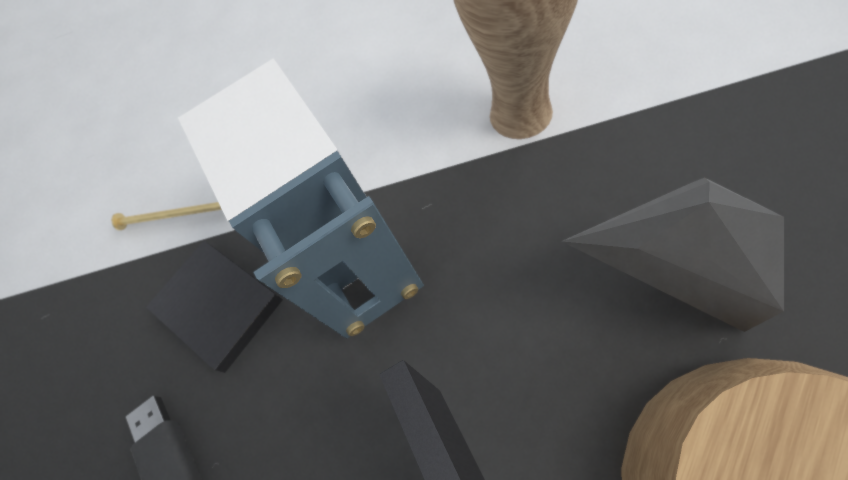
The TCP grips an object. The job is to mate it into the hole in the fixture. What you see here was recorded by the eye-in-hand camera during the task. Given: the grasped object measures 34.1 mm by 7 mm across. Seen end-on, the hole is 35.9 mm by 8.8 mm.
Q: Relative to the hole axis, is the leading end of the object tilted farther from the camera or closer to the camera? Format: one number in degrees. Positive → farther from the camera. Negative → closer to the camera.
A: 6

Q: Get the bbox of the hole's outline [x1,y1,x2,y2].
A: [314, 261, 379, 316]

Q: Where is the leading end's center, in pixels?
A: x=412, y=382

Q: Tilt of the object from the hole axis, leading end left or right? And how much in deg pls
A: Right, 6 degrees

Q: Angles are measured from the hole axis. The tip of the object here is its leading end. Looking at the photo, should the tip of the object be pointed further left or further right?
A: It should be pointed further left.

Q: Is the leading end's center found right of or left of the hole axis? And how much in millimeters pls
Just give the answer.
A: Right, 2 mm

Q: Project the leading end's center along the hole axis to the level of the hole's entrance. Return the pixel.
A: x=356, y=289

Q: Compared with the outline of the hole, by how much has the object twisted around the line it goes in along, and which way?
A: Anticlockwise, 2°.

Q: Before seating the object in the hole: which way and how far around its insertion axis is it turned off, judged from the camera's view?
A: counterclockwise 2°

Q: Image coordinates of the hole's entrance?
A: x=351, y=291

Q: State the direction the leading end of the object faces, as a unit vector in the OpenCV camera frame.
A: [-0.43, -0.71, 0.56]

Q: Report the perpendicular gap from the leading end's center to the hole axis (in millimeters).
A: 2 mm

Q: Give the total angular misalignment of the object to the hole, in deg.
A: 8 degrees
